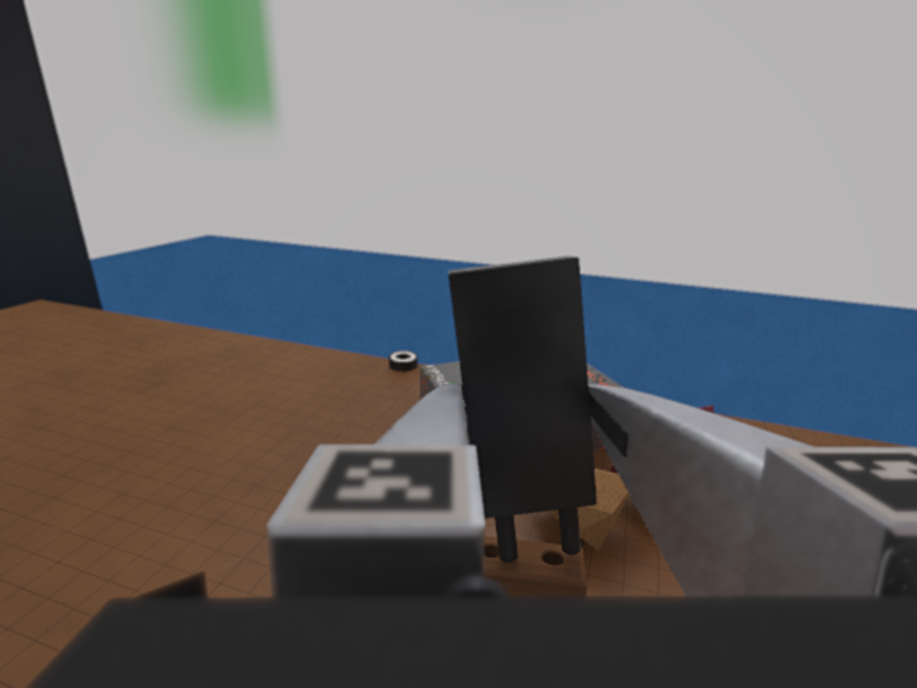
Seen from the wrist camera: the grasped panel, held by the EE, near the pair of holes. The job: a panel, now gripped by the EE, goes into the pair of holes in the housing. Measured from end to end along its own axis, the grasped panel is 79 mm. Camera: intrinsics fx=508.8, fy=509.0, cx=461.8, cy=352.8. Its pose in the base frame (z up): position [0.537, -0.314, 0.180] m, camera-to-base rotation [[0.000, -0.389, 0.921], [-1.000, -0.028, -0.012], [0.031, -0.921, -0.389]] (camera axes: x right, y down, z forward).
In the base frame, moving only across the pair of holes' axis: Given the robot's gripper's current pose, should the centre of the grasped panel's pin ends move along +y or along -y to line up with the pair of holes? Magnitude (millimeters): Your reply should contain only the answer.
+y, 4.7 mm
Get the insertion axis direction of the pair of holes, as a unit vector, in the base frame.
[-0.18, -0.02, -0.98]
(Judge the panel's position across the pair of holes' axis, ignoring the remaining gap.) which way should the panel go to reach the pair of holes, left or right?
left
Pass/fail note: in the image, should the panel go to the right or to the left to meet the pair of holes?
To the left
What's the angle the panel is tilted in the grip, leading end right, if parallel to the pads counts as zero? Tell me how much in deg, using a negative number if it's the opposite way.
8
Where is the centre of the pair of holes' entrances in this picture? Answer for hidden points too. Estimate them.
x=521, y=553
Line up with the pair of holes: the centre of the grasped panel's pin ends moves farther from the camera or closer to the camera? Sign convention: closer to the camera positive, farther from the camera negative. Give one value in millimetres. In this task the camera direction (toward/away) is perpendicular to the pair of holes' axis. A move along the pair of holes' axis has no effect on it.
-1.8
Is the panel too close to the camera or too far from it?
Too close
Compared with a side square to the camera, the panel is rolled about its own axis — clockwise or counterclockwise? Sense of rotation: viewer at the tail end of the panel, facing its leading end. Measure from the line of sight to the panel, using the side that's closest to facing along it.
Counterclockwise
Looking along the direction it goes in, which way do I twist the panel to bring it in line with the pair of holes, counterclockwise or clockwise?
Twist it 11° clockwise.
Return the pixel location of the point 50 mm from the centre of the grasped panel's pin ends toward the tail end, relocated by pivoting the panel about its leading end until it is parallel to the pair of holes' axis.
x=549, y=378
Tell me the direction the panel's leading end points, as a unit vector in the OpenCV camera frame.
[0.12, 0.97, 0.22]
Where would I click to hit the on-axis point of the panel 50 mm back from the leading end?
x=522, y=379
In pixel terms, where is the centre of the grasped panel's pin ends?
x=540, y=554
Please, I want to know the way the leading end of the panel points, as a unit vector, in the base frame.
[-0.18, -0.15, -0.97]
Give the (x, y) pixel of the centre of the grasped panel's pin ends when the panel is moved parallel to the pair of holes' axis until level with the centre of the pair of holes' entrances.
x=539, y=559
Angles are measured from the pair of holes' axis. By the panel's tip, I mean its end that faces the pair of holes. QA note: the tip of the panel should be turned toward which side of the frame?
Left
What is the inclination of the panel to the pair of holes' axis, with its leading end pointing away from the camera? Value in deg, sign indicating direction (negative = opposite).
1
